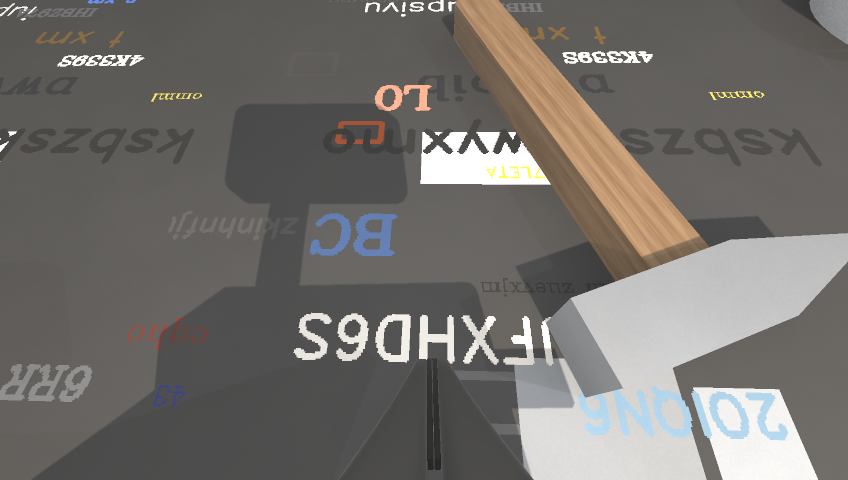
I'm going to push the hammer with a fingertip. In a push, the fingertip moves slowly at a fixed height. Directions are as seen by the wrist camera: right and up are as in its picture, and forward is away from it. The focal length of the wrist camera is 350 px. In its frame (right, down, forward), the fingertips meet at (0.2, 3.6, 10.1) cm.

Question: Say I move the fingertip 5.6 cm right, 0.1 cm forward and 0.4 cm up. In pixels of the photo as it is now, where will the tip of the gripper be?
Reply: (624, 348)

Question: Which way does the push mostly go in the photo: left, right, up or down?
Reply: right

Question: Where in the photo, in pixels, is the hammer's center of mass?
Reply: (668, 279)

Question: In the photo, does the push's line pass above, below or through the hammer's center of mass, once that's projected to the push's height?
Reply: Below it

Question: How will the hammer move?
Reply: It slides, and turns counterclockwise by about 10° (seen from above).

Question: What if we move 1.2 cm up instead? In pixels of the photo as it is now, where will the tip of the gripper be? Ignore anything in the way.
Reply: (431, 323)
